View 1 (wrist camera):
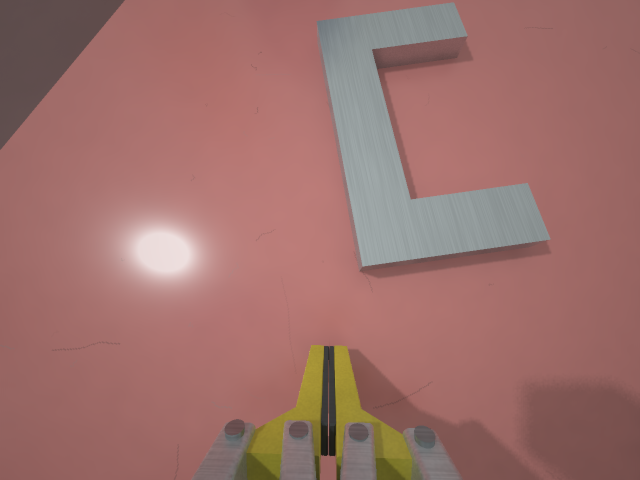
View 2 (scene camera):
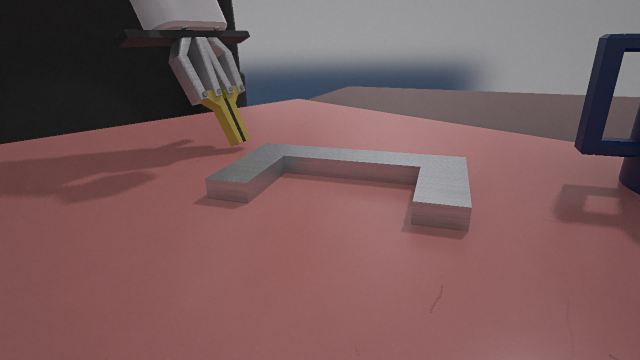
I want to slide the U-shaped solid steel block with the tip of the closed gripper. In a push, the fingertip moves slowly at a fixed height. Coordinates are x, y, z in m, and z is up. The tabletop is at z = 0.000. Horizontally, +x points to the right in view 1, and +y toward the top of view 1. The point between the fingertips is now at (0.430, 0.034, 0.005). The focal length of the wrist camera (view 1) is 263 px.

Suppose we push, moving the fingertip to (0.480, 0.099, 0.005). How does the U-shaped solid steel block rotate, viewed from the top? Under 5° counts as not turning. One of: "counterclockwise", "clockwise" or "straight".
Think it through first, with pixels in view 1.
The push goes from (329, 356) to (436, 205).
In view 1, it goes mostly up.
The center of mass is at (393, 124).
The push's line passes right of the center of mass.
Pushing up, right of the center of mass, turns it counterclockwise.
Answer: counterclockwise

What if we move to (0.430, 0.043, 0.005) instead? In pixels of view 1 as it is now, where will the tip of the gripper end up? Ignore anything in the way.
(328, 333)

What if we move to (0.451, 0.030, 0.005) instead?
(382, 367)

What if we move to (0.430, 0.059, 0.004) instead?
(328, 294)

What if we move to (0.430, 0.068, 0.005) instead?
(328, 271)
